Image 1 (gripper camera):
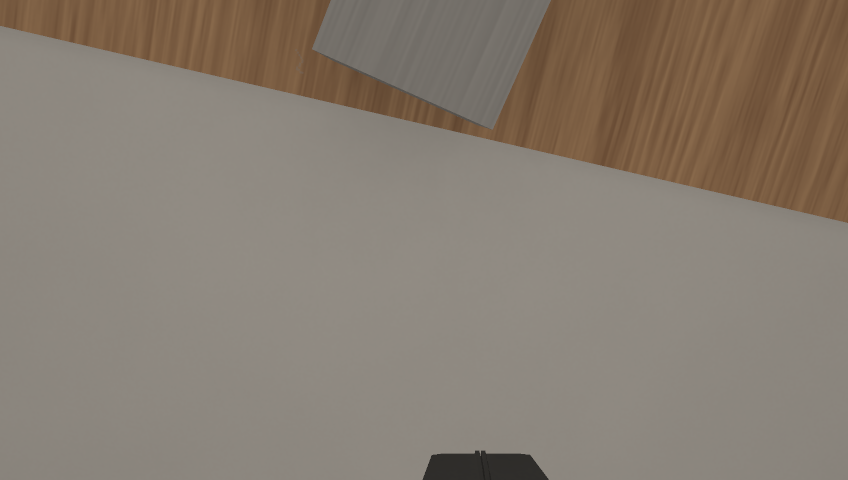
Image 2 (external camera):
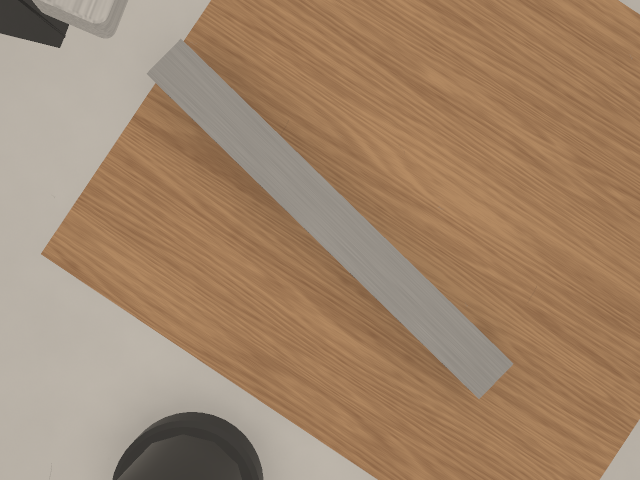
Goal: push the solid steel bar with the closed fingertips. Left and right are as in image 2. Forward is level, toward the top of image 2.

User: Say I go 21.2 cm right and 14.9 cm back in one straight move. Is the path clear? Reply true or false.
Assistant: true
